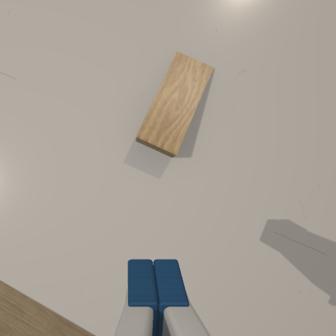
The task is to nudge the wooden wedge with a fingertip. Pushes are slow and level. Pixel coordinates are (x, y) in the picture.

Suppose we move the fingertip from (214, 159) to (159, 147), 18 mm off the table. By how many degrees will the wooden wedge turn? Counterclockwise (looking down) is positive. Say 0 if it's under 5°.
-27
